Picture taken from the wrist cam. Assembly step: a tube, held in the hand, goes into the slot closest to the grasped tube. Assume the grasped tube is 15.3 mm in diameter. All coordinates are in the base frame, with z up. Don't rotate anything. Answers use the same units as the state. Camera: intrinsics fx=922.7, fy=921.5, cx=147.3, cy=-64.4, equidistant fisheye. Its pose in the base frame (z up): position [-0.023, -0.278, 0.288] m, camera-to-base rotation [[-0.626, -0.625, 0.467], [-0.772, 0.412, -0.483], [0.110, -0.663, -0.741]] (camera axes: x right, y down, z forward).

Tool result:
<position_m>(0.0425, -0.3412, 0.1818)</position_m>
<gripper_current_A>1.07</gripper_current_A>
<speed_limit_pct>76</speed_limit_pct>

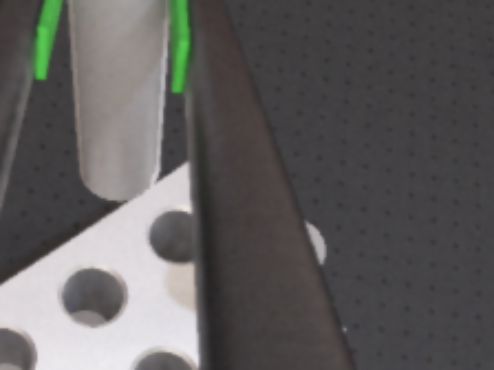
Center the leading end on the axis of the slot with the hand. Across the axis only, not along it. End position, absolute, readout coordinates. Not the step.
(0.0444, -0.3422, 0.1818)
